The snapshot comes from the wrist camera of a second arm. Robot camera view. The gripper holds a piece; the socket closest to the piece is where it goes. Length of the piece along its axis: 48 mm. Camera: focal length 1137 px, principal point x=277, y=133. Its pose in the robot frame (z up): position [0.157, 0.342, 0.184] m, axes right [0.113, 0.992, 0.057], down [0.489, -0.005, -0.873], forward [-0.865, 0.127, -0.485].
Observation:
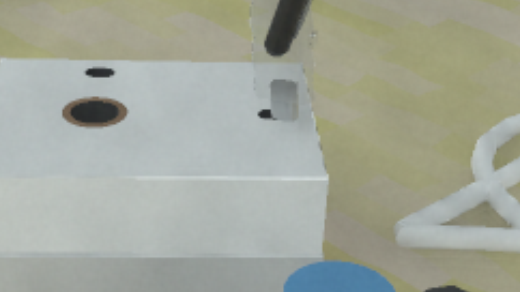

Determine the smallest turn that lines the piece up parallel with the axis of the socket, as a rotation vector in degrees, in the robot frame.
[-5, 1, 0]

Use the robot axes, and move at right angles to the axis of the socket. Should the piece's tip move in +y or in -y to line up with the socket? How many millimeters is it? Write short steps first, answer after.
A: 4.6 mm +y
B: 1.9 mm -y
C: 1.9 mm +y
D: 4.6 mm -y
Move right ≈ -2.9 mm, along [0.15, 0.99, 0.00]
Move away from the camera ≈ 6.8 mm, along [-0.99, 0.15, 0.00]
y: -2.9 × 0.99 + 6.8 × 0.15 = -1.9 mm
So: B

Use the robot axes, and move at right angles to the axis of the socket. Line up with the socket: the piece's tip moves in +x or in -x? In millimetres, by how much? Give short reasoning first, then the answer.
Move right ≈ -2.9 mm, along [0.15, 0.99, 0.00]
Move away from the camera ≈ 6.8 mm, along [-0.99, 0.15, 0.00]
x: -2.9 × 0.15 + 6.8 × -0.99 = -7.2 mm
So: -x, 7.2 mm

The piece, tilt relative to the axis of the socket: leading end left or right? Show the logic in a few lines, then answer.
Leading end at x=285, y=116
10 mm back along its center line: x=283, y=78
If it were straight, that would be at x=287, y=79
The difference has a component of 4.0 px left
At about 4.29 px/mm, that's 4.0 / 4.29 = 0.9 mm
Its back end leans asin(0.9 / 10) = 5° that way, so its leading end points right
So: Right

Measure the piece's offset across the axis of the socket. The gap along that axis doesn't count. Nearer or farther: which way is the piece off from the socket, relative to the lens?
Nearer

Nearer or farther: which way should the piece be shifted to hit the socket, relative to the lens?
Farther

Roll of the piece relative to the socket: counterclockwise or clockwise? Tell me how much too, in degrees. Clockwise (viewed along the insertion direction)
Unclear from this view: probably between 48 deg clockwise and 12 deg clockwise. I'd look again from closer, or from another side.
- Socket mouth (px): x=273, y=114
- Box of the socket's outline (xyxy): [257, 109, 288, 119]
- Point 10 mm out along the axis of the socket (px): x=275, y=77
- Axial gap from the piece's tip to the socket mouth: 3.2 mm
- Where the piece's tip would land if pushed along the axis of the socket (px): x=284, y=128
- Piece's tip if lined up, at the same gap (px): x=274, y=102
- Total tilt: 5 deg
